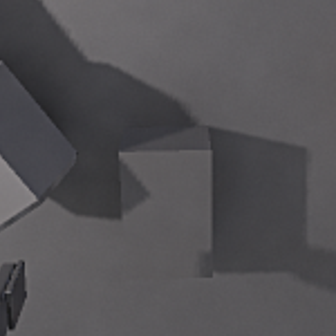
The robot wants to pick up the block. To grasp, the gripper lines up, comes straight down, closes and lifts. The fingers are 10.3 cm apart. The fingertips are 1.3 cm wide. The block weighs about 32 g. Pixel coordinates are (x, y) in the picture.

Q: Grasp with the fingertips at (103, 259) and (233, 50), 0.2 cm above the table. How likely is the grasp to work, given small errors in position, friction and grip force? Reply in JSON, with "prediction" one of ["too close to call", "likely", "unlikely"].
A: {"prediction": "too close to call"}
